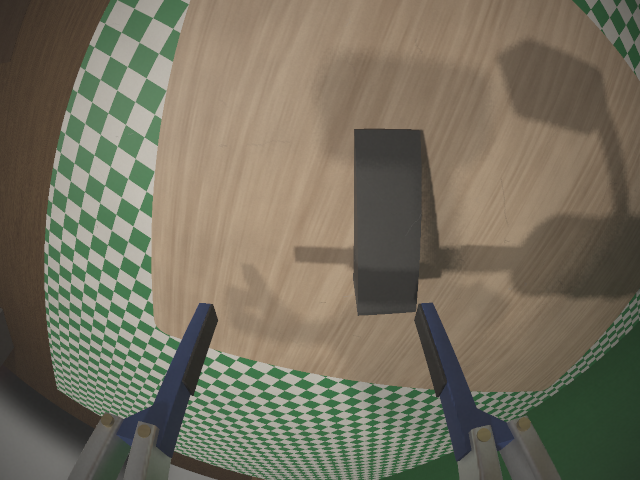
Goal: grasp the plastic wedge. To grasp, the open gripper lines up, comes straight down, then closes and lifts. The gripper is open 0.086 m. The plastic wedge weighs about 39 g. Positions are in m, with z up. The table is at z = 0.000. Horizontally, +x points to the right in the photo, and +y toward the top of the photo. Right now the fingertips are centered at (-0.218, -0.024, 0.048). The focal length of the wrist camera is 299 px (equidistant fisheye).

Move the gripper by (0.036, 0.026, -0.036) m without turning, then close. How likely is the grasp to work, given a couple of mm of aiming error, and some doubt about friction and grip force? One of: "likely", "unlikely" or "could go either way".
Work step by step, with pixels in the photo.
Open fingertips: (300, 219) and (471, 220)
Their height above the table: 0.012 m
Way in: clear.
The fingers overlap it by 0.006 m from their tips.
Width at the pads: 0.030 m
Once gripped, the pads press on it head-on.
Weight: about 39 g
Center of mass: (385, 242), 0.013 m horizontally from the middle of where it's gripped
The pads can hold that.
Answer: likely

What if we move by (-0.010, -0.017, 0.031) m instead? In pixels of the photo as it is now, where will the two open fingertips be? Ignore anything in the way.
(186, 389) and (398, 396)

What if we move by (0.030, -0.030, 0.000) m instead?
(288, 358) and (457, 350)
